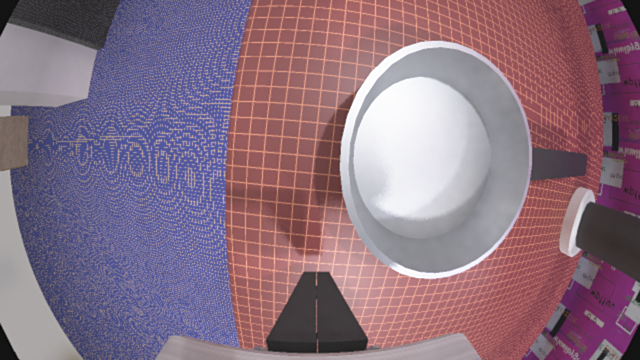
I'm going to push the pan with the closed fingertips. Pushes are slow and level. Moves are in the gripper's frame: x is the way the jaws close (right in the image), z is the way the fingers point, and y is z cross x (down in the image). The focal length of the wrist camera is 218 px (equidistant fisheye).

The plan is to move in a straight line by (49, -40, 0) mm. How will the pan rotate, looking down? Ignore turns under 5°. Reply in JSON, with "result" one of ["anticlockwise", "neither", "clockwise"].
{"result": "neither"}
